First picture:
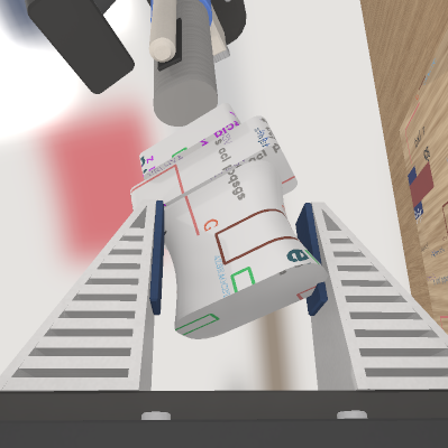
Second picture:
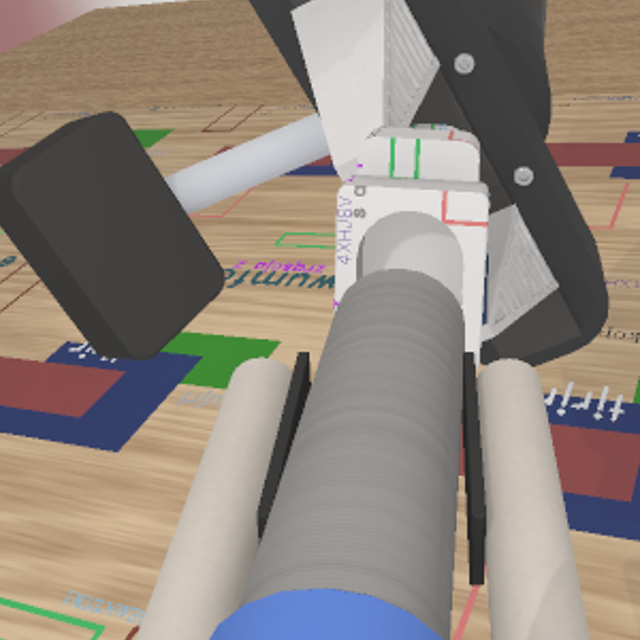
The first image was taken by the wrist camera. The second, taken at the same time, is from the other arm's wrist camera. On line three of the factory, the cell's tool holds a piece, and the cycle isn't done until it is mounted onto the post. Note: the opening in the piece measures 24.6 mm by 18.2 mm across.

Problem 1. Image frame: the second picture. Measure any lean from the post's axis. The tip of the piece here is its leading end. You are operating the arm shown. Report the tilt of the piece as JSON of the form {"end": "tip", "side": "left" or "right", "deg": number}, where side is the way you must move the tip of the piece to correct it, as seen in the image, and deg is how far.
{"end": "tip", "side": "right", "deg": 2}
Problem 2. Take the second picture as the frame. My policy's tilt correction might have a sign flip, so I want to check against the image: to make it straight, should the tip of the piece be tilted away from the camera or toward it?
The tip should be tilted away from the camera.
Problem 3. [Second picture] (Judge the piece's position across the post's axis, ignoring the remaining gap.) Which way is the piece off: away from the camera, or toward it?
away
